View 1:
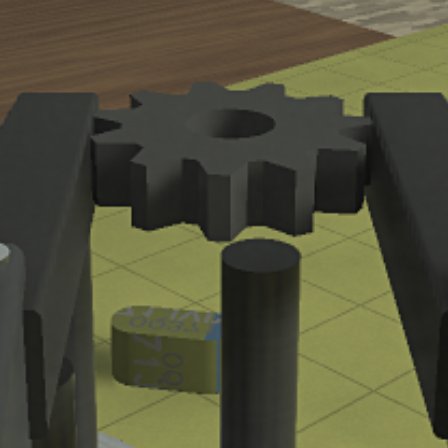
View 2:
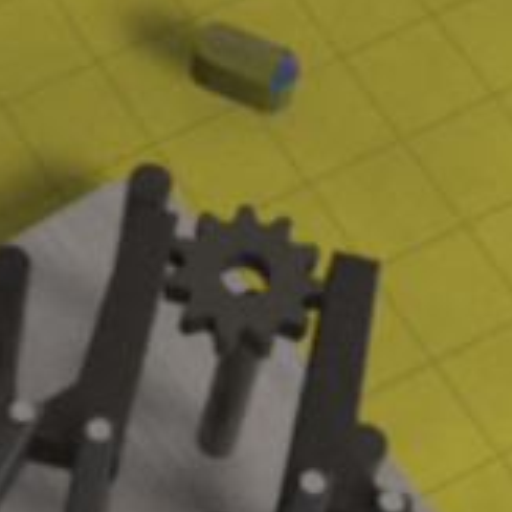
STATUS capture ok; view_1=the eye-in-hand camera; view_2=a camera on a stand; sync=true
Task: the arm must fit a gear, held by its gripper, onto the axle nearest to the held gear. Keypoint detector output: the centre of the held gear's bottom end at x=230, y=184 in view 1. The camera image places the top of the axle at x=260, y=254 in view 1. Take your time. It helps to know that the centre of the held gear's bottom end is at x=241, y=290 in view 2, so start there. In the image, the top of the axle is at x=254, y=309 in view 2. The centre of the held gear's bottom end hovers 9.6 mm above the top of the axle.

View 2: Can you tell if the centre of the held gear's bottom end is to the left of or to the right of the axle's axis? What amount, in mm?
3.6 mm left
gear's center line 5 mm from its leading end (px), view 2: x=244, y=278
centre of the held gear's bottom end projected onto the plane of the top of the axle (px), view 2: x=235, y=312
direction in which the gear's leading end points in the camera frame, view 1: [0.00, 0.94, 0.35]
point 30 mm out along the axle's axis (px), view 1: x=264, y=4
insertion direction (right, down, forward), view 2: [0.00, 0.47, 0.88]
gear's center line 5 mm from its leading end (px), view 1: x=230, y=143
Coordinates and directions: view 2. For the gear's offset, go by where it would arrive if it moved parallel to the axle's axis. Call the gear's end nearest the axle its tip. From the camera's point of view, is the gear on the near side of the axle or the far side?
The near side.
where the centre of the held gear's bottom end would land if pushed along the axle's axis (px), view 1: x=229, y=261
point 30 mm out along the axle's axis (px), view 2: x=275, y=237
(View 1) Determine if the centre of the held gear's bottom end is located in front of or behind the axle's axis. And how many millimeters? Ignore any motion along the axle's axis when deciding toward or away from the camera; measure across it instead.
1.8 mm in front
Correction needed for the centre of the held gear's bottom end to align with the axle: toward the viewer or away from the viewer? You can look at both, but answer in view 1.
away
